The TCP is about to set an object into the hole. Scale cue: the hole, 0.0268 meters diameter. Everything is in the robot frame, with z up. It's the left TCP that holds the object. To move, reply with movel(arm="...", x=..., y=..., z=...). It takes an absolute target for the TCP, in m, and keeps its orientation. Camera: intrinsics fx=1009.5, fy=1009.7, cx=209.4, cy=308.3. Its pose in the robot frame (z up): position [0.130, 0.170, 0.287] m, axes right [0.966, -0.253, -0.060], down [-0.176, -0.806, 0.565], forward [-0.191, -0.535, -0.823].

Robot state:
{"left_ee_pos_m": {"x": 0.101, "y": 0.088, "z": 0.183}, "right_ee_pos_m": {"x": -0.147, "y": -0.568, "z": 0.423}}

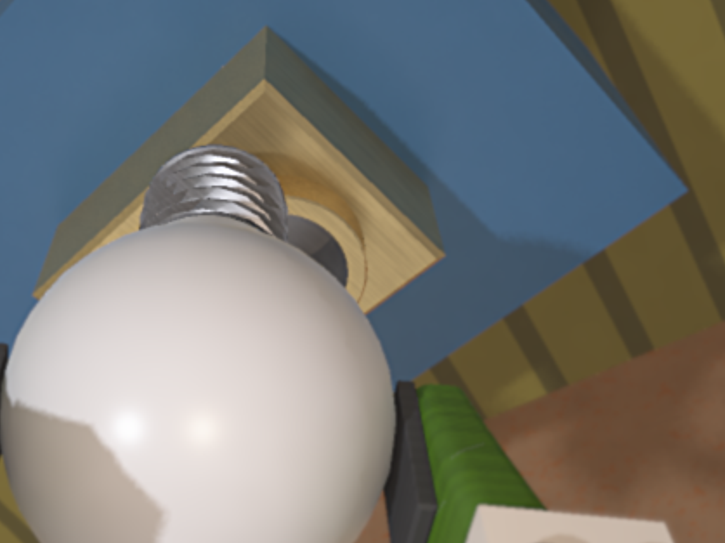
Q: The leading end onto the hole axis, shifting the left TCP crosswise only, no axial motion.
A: movel(arm="left", x=0.108, y=0.069, z=0.183)
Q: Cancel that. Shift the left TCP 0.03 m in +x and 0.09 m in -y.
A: movel(arm="left", x=0.131, y=-0.002, z=0.183)
